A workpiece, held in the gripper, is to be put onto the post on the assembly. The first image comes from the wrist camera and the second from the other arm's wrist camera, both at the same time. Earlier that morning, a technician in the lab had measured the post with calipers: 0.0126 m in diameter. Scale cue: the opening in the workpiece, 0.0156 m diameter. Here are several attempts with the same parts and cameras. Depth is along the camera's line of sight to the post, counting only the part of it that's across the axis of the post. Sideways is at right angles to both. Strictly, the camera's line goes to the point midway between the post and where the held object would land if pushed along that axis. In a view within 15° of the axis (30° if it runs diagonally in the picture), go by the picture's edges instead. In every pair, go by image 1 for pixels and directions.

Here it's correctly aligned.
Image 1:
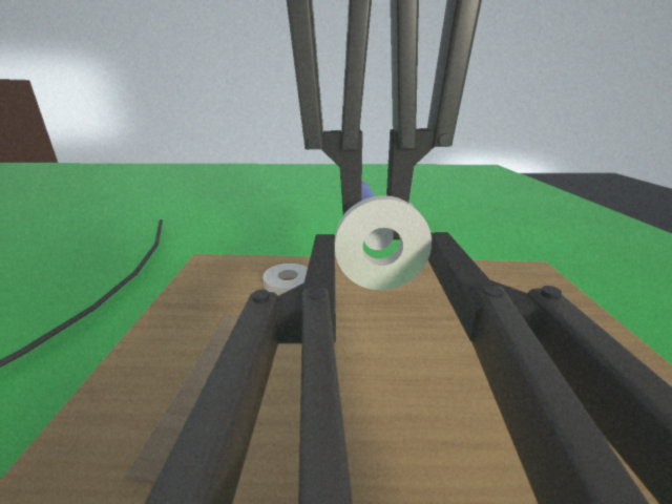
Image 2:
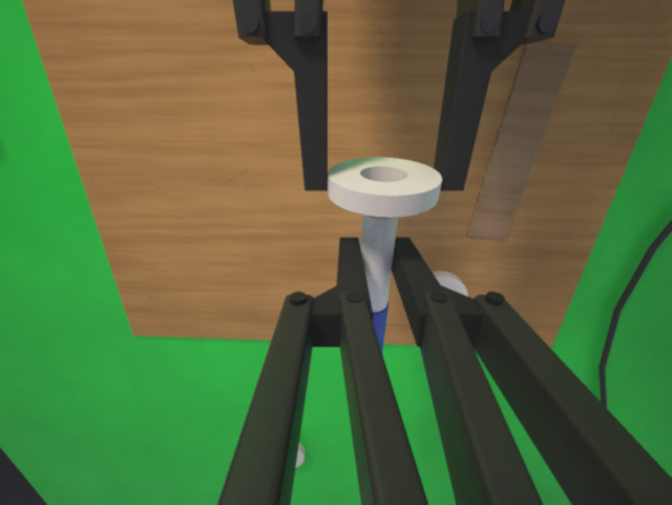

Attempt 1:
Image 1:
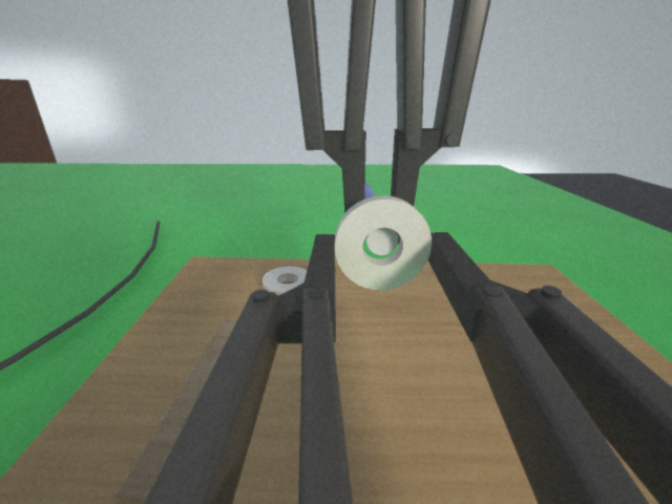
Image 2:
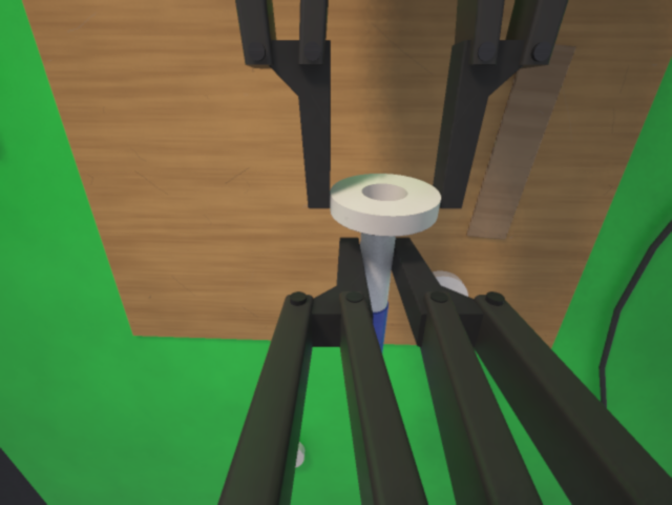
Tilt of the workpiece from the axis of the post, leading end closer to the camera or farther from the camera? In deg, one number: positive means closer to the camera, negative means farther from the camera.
0
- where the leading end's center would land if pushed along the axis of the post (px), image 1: (380, 240)
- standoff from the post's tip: 0.2 mm

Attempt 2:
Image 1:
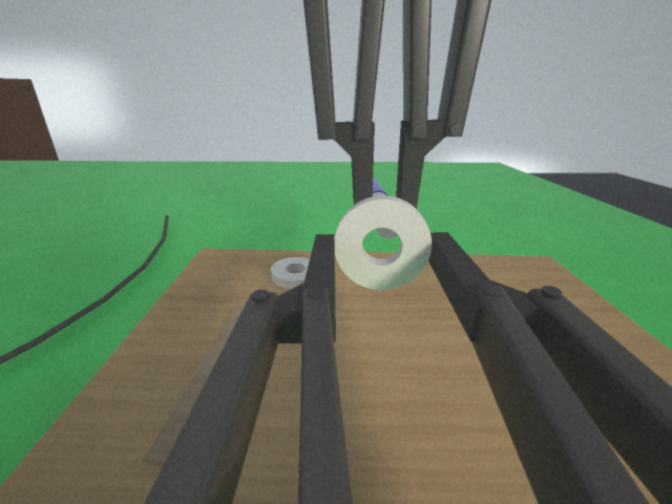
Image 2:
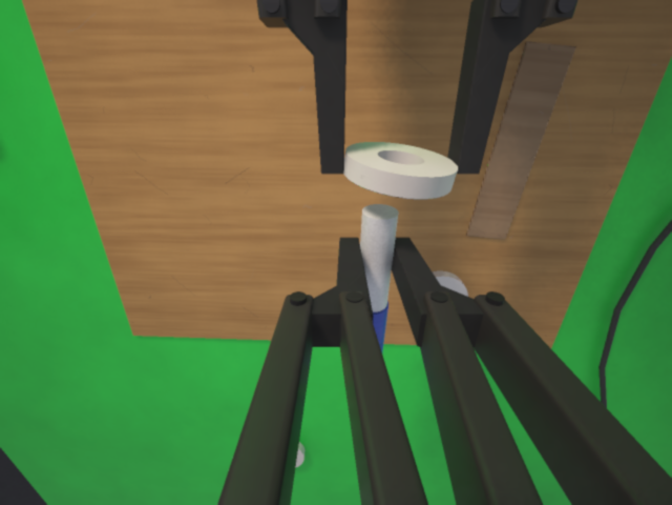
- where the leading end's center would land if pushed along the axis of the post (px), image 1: (377, 232)
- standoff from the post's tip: 11.1 mm

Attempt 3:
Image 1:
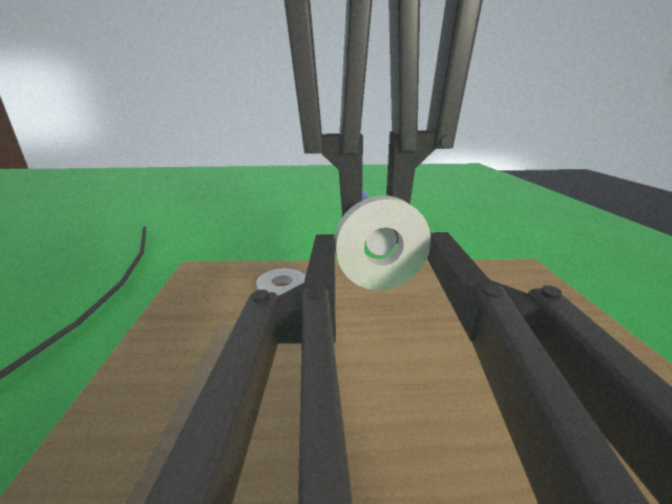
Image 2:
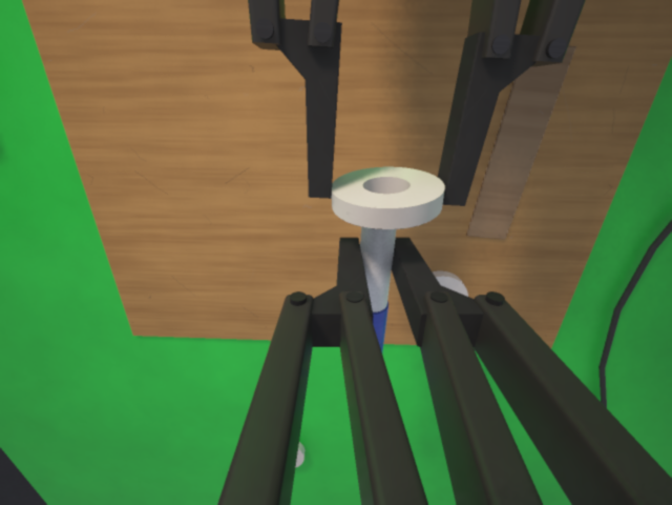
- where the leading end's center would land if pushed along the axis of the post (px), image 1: (378, 238)
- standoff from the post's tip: 3.2 mm
